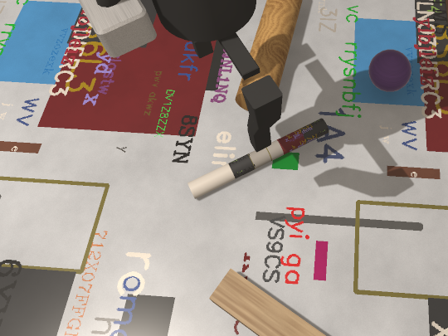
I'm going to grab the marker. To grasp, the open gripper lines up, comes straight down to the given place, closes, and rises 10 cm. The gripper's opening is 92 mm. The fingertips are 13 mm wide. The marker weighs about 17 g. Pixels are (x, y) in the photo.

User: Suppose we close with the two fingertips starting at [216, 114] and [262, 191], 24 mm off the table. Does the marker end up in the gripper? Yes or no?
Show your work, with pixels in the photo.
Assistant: Way in: clear.
Between the pads: nothing. They close 8 mm short of it.
Answer: No
